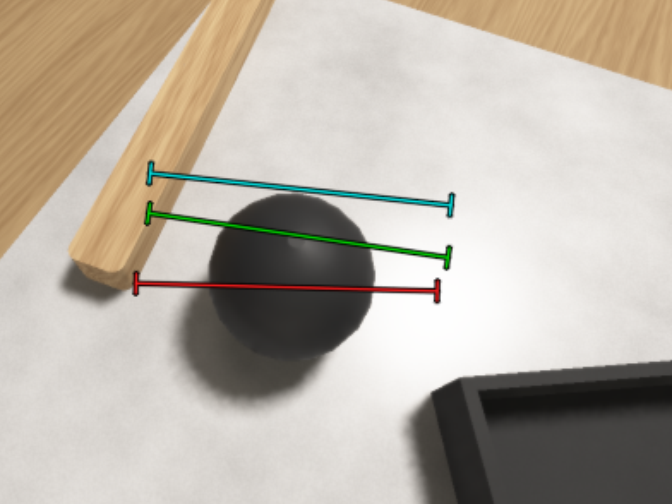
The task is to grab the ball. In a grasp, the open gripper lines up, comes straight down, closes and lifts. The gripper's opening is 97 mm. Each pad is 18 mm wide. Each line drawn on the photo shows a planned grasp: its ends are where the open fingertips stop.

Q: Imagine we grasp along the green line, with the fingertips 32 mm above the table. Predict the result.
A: It's held firmly, and lifts cleanly.
